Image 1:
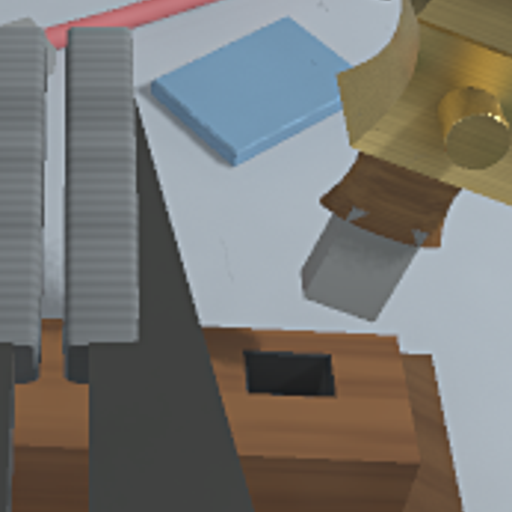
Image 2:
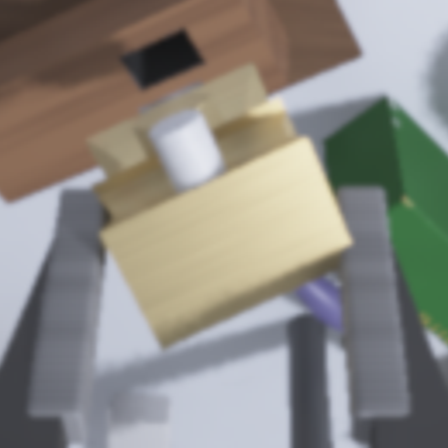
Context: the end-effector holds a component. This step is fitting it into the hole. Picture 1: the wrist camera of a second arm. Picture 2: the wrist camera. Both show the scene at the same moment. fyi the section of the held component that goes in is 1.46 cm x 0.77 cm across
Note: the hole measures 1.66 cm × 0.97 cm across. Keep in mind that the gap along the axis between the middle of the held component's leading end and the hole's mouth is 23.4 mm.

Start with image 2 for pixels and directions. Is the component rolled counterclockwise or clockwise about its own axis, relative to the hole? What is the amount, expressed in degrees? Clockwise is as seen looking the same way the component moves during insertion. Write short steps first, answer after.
Across its leading end, its midline runs from (147, 123) to (206, 96)
Matched to the hole, that would run from (148, 126) to (204, 93)
So it's rolled about 5° clockwise
=> Clockwise, 5 degrees
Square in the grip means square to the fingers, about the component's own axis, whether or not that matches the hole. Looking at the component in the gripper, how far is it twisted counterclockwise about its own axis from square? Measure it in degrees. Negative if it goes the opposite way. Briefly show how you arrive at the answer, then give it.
Across its leading end, its midline runs from (147, 123) to (206, 96)
Square in the fingers, that would run from (144, 111) to (208, 108)
So it's rolled about 23° counterclockwise
=> 23
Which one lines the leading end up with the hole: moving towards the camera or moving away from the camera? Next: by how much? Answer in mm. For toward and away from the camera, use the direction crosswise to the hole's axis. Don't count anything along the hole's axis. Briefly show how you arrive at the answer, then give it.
Image 2: leading end at (176, 109), hole at (162, 60)
Image 1: leading end at (336, 298), hole at (289, 373)
Let g be the gap along the axis, d the offset away from image 2's camera, and s the offset to the right in image 2
s ≈ 4.4 mm
In image 2 it looks 9.9 mm out along the axis: 0.52 g + 0.85 d - 0.01 s = 9.9
In image 1 it looks 15.6 mm out along the axis: 0.63 g - 0.74 d - 0.25 s = 15.6
Solving: g = 23.4 mm, d = -2.6 mm
=> Away, 2.6 mm
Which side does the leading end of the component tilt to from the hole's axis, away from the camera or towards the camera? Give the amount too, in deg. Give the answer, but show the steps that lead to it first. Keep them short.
Leading end at (176, 109)
50 mm back along its center line: (208, 187)
If it were straight, that would be at (159, 267)
The difference has a component of 73.1 px towards the camera
At about 4.38 px/mm, that's 73.1 / 4.38 = 16.7 mm
Its rear end leans asin(16.7 / 50) = 20° that way, so its leading end points away from the camera
=> Away, 20 degrees
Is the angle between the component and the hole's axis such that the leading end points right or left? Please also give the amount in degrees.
Left, 7 degrees
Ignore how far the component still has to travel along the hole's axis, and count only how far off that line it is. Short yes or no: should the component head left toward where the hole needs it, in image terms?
Yes
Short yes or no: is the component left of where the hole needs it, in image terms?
No
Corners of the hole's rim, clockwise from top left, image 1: (245, 351), (328, 355), (333, 395), (249, 392)
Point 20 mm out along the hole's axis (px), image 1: (305, 307)
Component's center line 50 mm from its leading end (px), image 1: (463, 78)
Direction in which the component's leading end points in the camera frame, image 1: [-0.35, 0.81, 0.47]
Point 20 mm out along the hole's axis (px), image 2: (156, 108)
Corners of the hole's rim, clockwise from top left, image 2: (120, 57), (183, 29), (204, 62), (142, 89)
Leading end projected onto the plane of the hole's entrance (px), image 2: (182, 52)
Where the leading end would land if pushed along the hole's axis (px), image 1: (315, 376)
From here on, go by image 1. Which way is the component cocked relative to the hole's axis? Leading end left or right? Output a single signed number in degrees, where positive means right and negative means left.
-13
